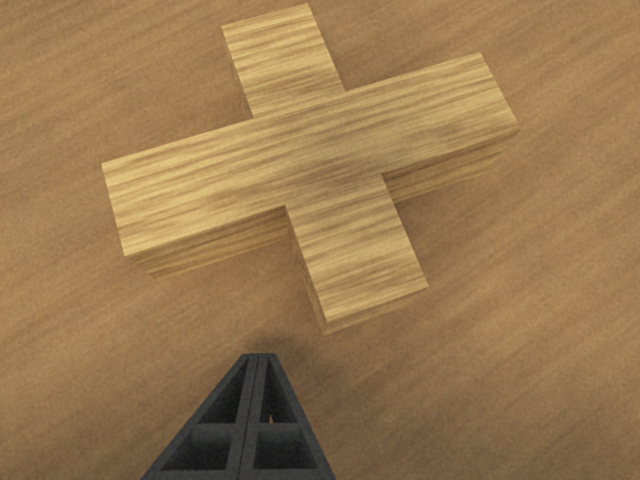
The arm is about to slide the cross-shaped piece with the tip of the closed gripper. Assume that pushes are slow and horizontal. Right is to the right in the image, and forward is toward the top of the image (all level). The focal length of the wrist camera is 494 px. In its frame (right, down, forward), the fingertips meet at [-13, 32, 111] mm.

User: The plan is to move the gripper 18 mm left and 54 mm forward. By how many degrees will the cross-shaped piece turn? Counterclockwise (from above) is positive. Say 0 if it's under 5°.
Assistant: -30

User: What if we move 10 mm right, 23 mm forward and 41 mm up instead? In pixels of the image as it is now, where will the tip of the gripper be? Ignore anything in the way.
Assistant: [308, 225]
